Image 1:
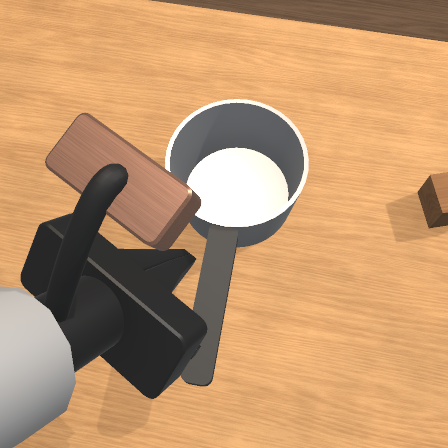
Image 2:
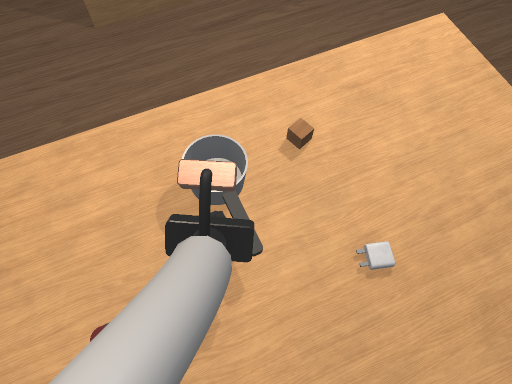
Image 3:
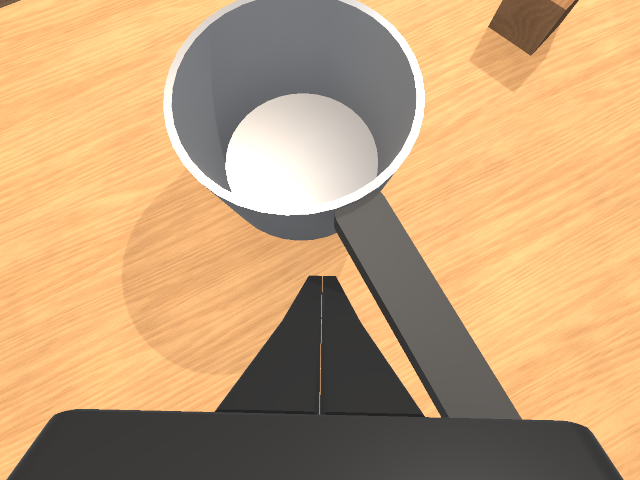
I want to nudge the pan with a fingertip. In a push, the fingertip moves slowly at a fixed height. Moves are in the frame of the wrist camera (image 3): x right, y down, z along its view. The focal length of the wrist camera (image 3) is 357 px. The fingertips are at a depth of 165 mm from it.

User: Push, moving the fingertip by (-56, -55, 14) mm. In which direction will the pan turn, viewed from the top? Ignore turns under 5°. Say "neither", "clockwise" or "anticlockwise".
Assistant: clockwise
